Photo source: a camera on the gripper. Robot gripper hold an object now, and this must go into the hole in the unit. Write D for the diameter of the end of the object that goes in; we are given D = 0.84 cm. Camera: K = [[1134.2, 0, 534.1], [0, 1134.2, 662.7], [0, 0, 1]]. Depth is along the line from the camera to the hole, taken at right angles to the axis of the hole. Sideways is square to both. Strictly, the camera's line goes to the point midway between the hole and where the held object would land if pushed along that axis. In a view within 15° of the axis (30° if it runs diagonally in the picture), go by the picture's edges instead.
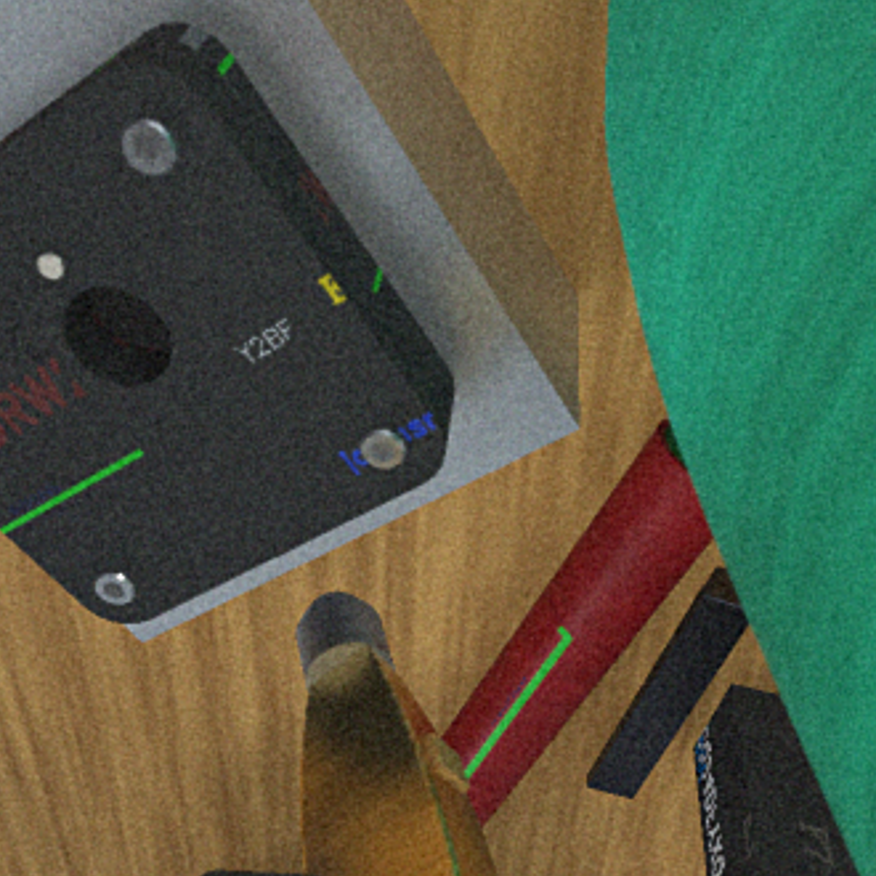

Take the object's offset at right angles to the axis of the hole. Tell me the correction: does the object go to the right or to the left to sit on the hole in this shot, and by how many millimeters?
To the left, 26.8 millimeters
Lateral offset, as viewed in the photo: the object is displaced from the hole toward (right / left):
Right
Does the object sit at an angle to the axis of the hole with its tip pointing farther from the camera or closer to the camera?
farther
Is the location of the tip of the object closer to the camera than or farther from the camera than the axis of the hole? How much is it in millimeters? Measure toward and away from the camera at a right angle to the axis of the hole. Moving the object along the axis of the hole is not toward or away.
farther, 17.5 mm
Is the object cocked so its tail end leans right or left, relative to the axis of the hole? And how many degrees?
right, 15°
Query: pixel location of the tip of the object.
(335, 613)
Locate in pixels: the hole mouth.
(117, 338)
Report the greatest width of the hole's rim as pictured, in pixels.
116 px
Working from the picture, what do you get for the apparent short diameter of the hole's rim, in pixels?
88 px
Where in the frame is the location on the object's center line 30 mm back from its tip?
(389, 835)
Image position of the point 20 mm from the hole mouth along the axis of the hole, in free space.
(37, 467)
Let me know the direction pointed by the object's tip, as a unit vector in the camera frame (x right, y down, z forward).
[-0.28, -0.63, 0.72]
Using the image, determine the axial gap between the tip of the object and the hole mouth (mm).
3.8 mm
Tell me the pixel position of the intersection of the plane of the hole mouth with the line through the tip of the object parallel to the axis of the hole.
(340, 589)
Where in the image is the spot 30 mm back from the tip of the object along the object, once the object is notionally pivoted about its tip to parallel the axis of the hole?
(278, 854)
